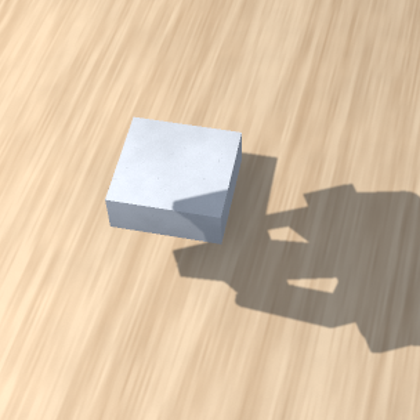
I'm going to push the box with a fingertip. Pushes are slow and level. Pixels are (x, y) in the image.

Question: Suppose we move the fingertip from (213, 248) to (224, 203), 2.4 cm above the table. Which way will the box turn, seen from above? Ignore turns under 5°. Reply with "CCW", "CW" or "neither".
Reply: CCW
